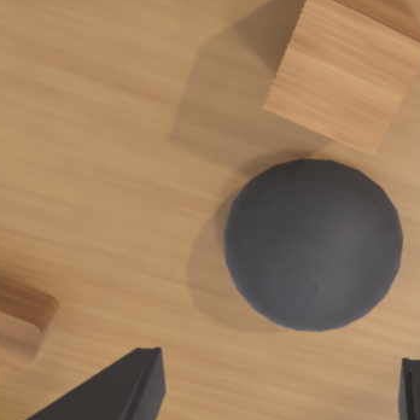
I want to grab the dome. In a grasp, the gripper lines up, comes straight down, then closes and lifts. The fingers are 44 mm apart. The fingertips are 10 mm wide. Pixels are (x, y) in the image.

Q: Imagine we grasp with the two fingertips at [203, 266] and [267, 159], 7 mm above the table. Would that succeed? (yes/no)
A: no
